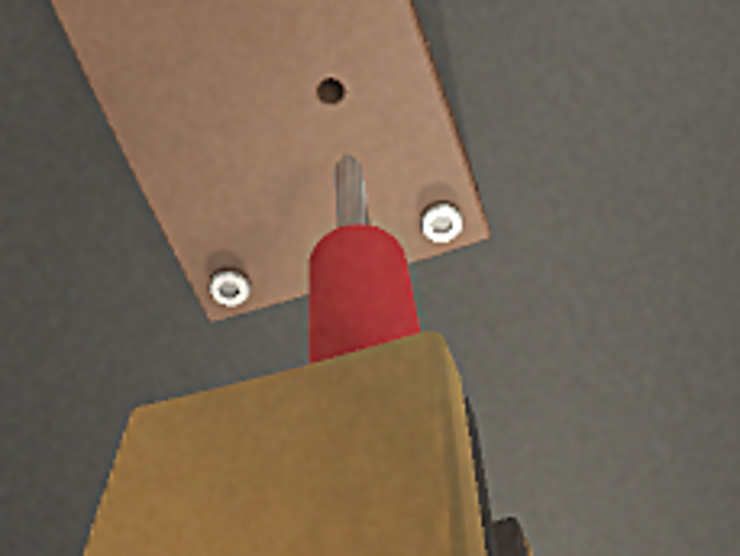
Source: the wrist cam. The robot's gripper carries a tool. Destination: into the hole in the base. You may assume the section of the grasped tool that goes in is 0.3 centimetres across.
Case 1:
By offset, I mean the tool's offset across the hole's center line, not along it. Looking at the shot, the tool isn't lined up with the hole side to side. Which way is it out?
Right

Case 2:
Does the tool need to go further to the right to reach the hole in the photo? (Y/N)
N

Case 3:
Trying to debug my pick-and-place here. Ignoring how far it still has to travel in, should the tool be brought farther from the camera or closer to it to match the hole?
Closer

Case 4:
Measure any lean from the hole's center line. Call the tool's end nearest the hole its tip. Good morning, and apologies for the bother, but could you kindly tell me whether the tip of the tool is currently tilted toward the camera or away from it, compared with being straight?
Away

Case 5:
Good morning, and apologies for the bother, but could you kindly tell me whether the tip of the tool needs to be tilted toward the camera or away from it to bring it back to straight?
Toward

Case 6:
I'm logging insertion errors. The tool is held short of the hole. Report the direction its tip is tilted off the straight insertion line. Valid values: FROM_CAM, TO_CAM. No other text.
FROM_CAM
